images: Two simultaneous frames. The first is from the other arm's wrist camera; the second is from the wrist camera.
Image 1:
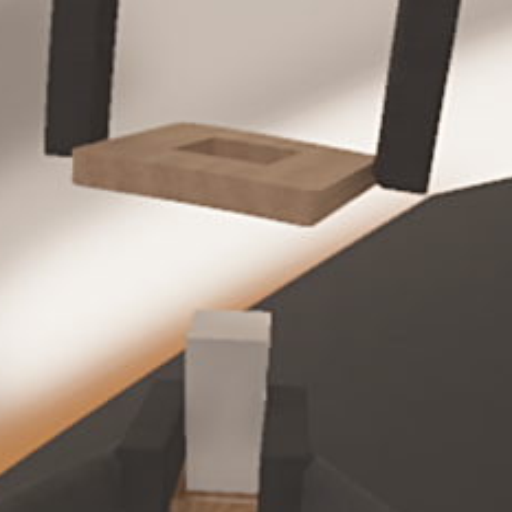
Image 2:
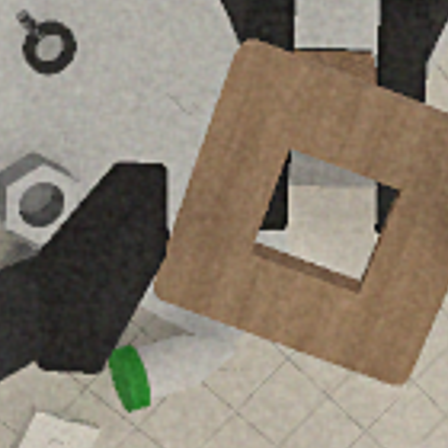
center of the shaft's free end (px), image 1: [229, 324]
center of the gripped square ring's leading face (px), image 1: [235, 181]
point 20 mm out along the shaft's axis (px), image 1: [232, 226]
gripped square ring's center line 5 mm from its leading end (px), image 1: [238, 153]
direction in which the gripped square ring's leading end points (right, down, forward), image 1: [-0.12, 0.85, 0.50]
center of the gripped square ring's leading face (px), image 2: [327, 210]
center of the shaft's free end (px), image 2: [331, 228]
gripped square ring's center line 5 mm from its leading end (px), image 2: [325, 221]
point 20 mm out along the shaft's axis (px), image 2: [331, 267]
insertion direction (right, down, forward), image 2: [-0.05, -0.37, 0.93]
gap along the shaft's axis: 3.16 cm
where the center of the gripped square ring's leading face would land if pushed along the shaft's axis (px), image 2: [327, 155]
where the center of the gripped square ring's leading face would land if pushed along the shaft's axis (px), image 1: [229, 350]
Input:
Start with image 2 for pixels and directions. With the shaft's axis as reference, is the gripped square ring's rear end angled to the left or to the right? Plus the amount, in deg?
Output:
left, 3.9°
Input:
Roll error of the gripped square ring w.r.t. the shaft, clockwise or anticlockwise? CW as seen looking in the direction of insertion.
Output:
clockwise
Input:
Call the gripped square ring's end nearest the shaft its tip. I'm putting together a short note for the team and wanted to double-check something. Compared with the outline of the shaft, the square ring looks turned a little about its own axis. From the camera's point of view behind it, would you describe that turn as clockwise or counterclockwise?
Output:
Clockwise
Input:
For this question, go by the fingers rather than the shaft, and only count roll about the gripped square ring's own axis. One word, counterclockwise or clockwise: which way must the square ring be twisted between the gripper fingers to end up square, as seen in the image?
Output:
counterclockwise
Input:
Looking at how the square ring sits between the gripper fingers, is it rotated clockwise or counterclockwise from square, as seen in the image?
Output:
Clockwise
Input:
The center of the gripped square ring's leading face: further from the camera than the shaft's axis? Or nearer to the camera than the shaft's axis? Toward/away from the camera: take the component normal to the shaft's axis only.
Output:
nearer
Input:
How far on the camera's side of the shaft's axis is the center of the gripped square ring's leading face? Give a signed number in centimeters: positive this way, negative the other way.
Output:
1.33
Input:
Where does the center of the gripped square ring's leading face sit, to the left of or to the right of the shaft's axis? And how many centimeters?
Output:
left, 0.06 cm
